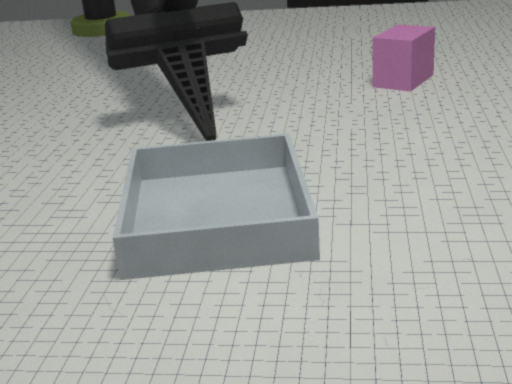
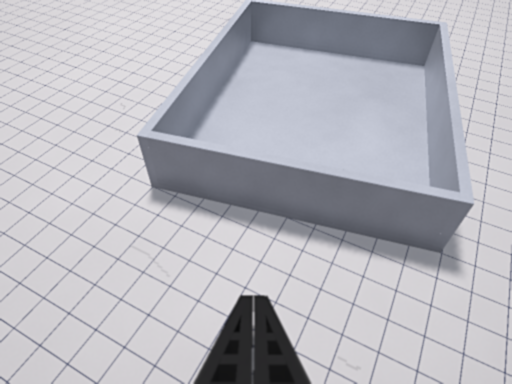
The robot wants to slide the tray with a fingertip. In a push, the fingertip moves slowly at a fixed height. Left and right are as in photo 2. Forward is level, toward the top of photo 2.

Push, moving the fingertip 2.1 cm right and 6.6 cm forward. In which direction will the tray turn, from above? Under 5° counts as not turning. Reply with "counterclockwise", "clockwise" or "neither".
neither

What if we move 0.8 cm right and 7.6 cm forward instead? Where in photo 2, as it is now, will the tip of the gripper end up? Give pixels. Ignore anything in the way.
(273, 142)

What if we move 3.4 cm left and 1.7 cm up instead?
(125, 278)

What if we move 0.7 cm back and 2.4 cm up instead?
(254, 289)

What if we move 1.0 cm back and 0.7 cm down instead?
(253, 347)
